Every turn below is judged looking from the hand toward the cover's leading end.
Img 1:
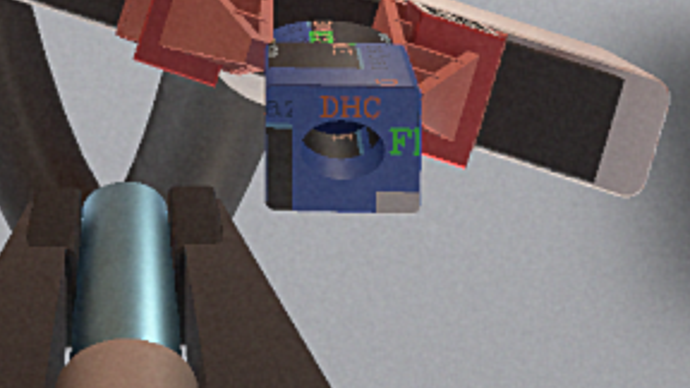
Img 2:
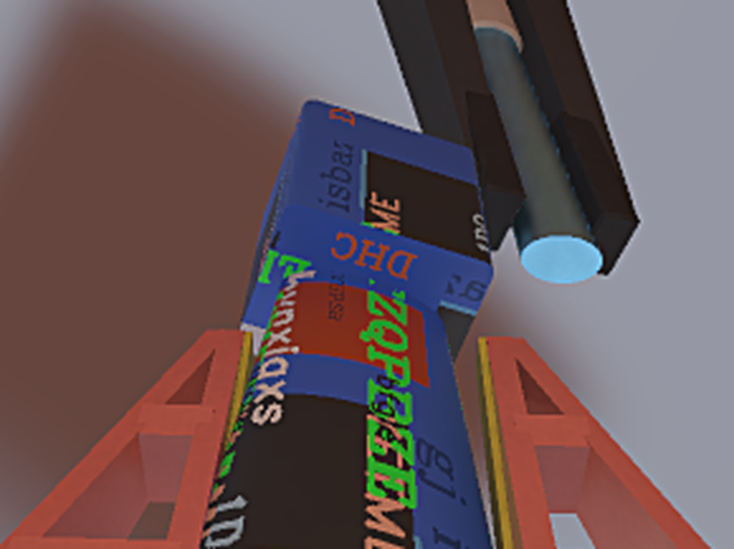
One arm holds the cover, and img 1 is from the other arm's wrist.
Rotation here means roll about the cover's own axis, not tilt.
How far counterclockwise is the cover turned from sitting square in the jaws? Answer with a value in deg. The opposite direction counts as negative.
-17.8

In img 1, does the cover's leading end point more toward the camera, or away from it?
Toward

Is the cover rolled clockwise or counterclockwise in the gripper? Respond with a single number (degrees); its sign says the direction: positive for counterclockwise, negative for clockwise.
-17.8
